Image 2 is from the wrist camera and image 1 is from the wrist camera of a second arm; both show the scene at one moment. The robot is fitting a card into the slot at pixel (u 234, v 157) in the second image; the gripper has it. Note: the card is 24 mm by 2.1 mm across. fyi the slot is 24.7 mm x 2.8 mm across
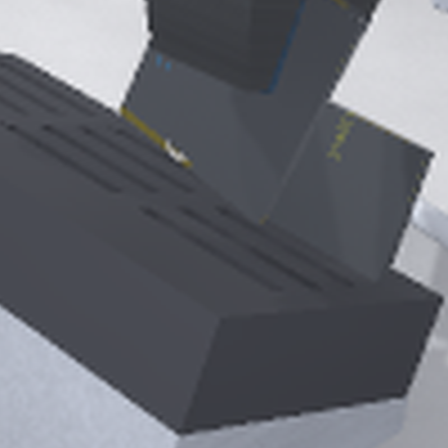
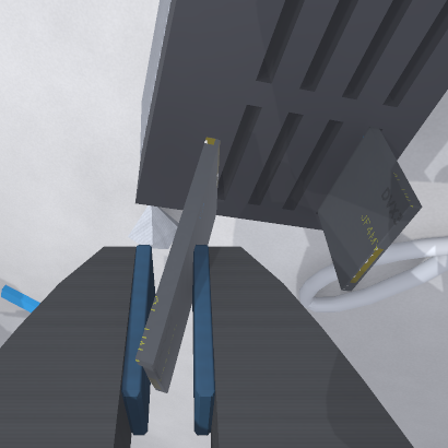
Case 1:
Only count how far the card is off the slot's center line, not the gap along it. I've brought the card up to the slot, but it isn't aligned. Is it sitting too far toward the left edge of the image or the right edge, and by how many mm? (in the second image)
The left edge, 4.5 mm

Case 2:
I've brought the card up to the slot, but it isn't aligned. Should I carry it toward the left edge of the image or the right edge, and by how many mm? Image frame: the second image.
The right edge, 4.5 mm

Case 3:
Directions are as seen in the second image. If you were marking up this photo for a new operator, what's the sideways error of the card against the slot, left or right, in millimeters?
Left, 4.5 mm

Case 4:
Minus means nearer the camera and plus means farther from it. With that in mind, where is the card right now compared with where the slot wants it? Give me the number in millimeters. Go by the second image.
-4.6 mm

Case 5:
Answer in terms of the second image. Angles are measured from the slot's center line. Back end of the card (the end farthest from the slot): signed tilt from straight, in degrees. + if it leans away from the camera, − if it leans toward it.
12°

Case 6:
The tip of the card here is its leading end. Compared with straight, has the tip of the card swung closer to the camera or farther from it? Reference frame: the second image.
closer

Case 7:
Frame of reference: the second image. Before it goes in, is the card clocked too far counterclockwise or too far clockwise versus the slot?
counterclockwise

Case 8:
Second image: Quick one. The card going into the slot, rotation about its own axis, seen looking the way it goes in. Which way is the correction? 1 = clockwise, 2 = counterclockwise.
1

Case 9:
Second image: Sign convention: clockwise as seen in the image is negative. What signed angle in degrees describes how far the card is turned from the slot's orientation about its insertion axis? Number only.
12

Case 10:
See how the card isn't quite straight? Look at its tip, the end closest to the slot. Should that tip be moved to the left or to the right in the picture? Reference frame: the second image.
Left

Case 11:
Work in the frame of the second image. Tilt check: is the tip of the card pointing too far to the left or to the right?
right

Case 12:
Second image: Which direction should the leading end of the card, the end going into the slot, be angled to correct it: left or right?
left
